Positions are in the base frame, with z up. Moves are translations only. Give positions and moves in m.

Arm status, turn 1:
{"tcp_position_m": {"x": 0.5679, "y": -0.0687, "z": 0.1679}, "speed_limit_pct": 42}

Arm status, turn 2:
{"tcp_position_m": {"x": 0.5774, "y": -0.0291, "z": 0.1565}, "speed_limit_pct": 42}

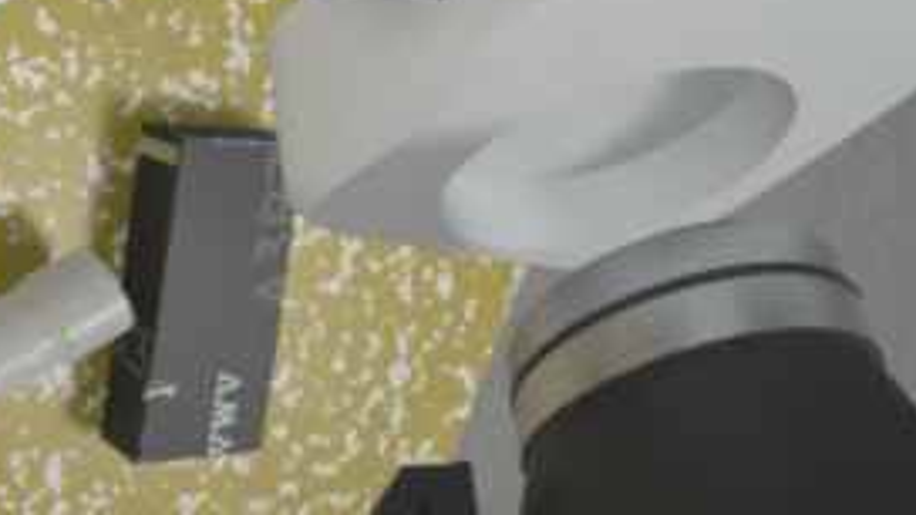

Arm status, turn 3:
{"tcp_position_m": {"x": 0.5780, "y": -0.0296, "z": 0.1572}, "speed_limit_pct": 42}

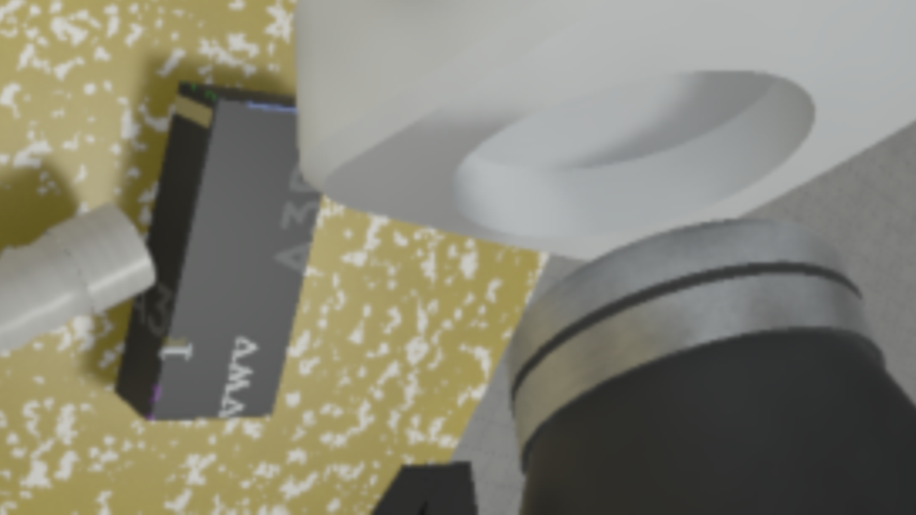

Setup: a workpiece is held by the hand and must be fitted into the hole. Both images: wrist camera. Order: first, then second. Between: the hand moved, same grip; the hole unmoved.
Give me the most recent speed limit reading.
42%
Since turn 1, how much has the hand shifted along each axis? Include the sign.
{"x": 0.0101, "y": 0.0391, "z": -0.0107}
